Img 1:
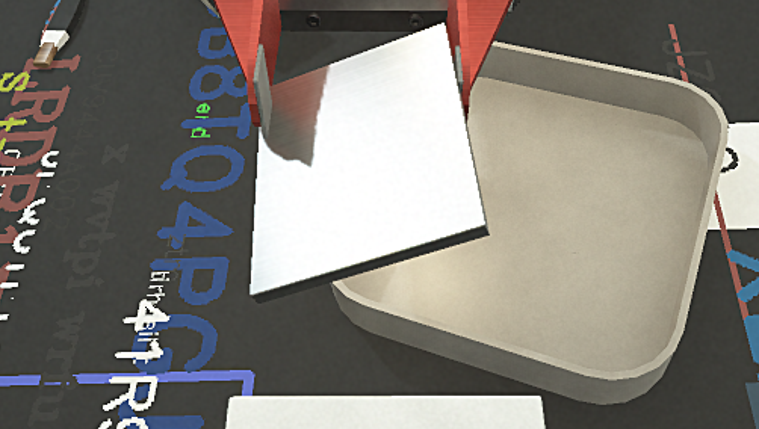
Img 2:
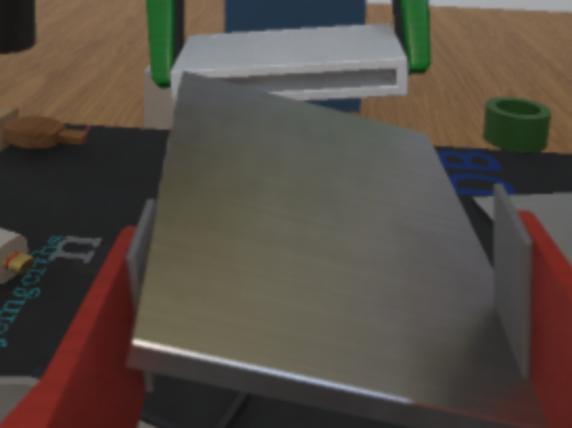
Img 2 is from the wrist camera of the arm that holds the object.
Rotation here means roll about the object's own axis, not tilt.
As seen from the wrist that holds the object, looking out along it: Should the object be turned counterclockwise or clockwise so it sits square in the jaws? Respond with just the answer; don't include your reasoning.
counterclockwise
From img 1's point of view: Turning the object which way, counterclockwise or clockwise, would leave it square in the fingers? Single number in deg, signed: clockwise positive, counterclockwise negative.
+21.3
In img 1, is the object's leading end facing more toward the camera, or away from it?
toward
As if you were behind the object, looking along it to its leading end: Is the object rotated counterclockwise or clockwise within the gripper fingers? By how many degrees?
21.3 degrees clockwise
